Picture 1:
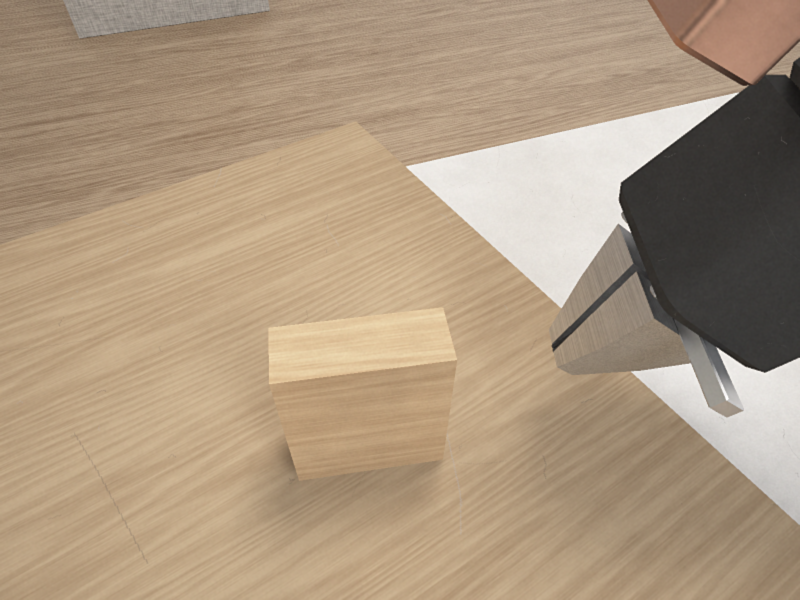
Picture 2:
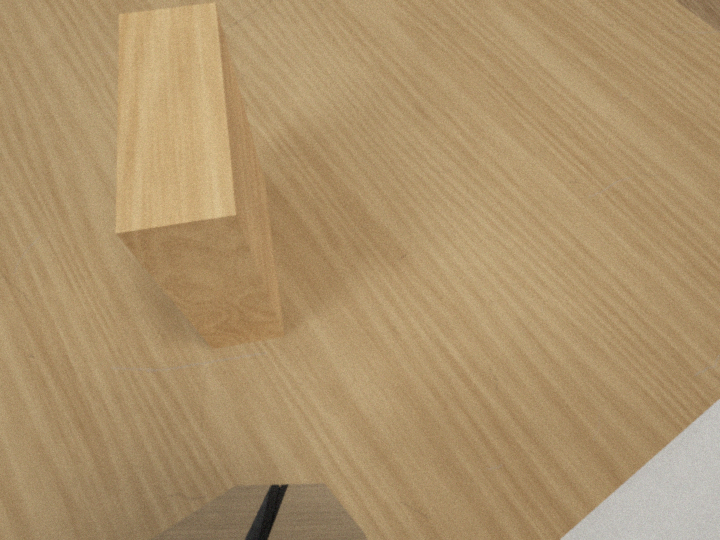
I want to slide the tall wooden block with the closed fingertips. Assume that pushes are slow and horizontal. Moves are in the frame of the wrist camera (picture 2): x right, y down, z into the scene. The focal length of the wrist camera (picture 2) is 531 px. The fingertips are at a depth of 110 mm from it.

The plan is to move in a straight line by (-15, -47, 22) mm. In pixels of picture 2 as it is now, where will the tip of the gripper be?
(232, 275)

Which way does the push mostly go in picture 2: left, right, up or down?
up

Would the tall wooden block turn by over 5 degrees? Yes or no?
No
